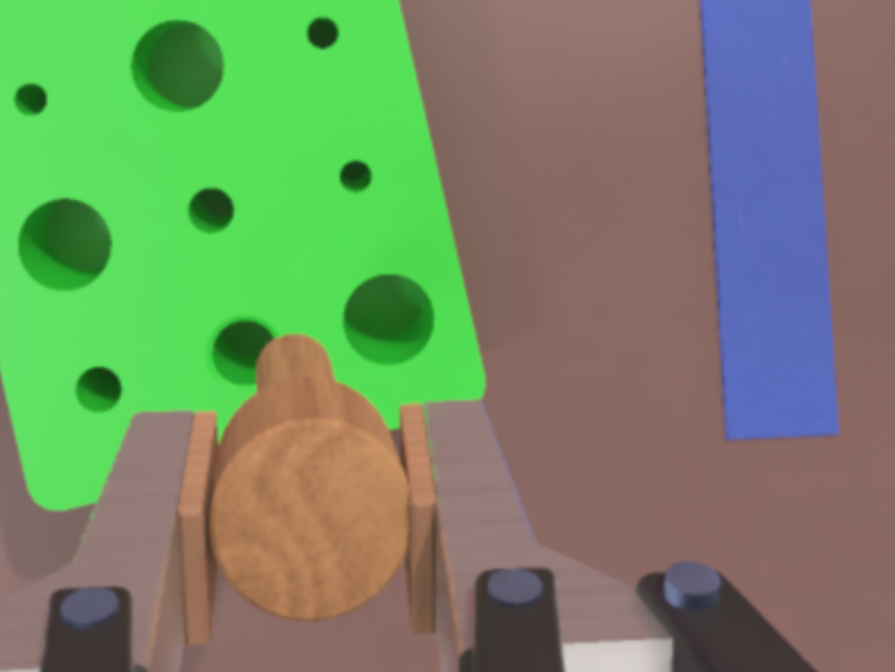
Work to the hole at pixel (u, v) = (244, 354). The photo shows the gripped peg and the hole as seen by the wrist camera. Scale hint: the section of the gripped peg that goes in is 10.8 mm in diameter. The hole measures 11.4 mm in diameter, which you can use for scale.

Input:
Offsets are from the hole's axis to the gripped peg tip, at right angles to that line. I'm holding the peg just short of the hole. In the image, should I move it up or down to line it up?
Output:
down
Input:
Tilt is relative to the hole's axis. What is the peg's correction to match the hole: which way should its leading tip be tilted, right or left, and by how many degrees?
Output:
Right, 3 degrees
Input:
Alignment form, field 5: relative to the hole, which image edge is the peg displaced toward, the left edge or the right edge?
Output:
Right edge
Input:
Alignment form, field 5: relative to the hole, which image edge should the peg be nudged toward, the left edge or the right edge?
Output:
Left edge
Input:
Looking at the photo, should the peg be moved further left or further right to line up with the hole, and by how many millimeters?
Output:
Further left, 9.4 mm
